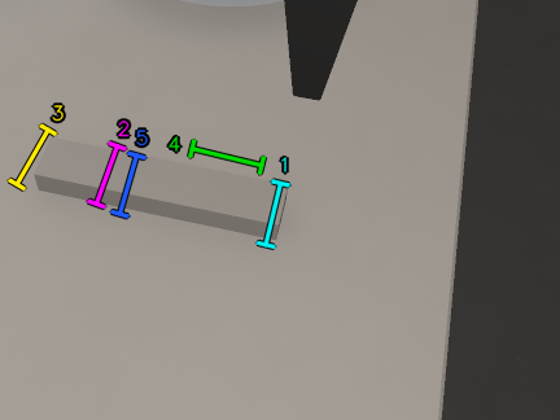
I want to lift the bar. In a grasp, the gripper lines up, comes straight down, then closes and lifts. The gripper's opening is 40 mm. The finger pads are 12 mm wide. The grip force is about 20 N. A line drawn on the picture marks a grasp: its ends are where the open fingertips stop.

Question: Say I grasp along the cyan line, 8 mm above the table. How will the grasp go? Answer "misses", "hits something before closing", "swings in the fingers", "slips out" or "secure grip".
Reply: secure grip
